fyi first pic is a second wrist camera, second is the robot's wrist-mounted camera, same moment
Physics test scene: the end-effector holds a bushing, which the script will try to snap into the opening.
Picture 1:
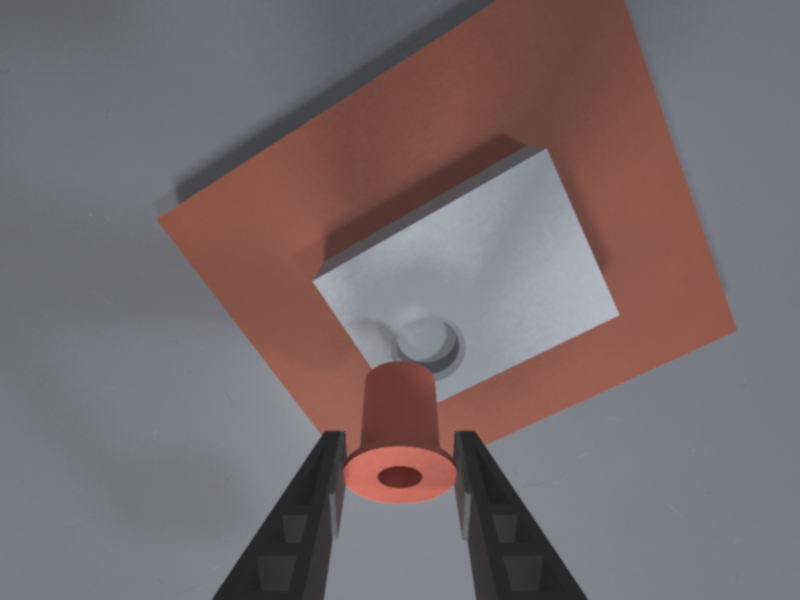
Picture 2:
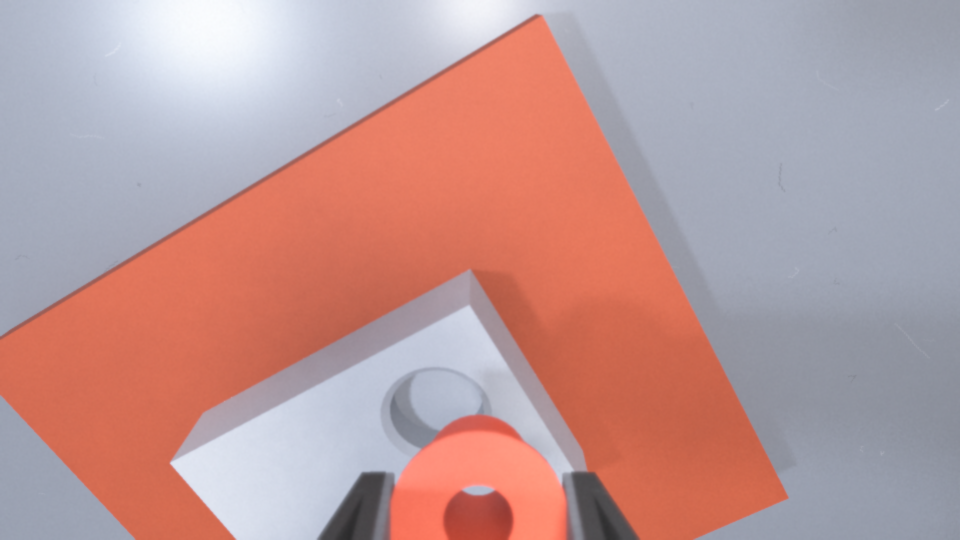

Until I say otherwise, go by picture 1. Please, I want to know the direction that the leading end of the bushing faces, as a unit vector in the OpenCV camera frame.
[0.00, -0.66, 0.75]
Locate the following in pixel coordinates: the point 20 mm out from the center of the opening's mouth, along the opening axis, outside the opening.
[431, 378]
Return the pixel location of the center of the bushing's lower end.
[400, 384]
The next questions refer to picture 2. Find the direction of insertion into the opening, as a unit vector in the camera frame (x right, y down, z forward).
[0.00, -0.36, 0.93]
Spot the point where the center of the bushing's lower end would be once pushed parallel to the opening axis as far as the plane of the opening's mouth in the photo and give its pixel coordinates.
[478, 411]
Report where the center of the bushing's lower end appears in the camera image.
[478, 467]
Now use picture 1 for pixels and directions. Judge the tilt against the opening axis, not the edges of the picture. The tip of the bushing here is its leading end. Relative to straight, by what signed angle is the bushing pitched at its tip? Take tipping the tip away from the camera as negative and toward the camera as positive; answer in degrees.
+20°
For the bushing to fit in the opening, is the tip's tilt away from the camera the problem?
No
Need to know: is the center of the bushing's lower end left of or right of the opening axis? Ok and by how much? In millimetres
left, 10.0 mm
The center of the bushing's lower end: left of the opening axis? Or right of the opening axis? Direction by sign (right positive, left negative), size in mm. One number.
-10.0
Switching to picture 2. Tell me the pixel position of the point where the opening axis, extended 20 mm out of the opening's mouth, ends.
[431, 468]
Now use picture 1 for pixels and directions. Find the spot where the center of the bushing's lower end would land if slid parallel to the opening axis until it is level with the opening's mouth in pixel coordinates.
[400, 352]
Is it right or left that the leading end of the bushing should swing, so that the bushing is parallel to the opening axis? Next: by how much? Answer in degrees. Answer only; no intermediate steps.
left, 1°
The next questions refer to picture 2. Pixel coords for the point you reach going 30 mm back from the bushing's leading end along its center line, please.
[478, 520]
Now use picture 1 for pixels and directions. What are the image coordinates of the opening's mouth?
[428, 349]
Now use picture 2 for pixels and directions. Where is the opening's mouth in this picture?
[436, 416]
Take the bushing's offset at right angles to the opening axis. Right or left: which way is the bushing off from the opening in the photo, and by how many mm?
Right, 9.8 mm
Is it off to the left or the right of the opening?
right
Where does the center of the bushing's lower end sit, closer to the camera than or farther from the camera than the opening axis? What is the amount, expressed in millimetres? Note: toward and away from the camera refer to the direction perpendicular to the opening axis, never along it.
closer, 1.8 mm
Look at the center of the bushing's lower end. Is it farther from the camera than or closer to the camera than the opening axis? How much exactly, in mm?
closer, 1.8 mm
